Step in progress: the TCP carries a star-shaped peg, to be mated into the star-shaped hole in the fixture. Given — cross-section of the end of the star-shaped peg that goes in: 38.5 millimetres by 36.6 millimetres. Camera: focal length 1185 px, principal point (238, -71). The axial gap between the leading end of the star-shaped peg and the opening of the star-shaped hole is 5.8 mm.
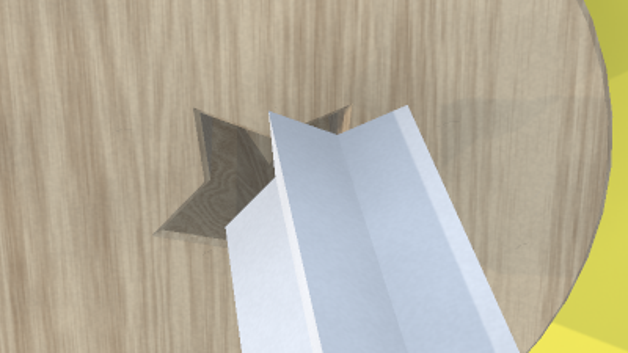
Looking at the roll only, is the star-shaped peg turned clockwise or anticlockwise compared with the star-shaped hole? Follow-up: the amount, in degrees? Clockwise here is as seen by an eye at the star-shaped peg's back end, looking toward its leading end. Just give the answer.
1° clockwise

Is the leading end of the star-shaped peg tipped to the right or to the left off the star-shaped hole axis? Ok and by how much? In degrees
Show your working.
Leading end at (334, 187)
30 mm back along its center line: (366, 296)
If it were straight, that would be at (349, 297)
The difference has a component of 17.1 px to the right
At about 6.62 px/mm, that's 17.1 / 6.62 = 2.6 mm
Its back end leans asin(2.6 / 30) = 5° that way, so its leading end points to the left
Final answer: 5° left

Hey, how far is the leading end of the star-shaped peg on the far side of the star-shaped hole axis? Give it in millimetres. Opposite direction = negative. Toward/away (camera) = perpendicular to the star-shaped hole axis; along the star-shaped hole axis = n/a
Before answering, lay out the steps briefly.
Leading end at (334, 187), star-shaped hole at (273, 199)
Gap along the axis ≈ 5.8 mm
Pushed straight in, it lands at (332, 169)
Its miss has a component of 25.1 px nearer to the camera
Scale that way ≈ 4.75 px/mm
Offset = 25.1 / 4.75 = 5.3 mm
Final answer: -5.3

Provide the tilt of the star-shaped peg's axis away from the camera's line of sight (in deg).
34

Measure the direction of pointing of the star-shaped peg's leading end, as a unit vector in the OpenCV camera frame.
[-0.09, -0.35, 0.93]

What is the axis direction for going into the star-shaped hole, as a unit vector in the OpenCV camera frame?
[0.00, -0.35, 0.94]

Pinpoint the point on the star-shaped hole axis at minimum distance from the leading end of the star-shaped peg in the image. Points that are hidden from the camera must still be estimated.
(274, 217)

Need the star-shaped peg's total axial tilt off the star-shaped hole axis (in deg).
5
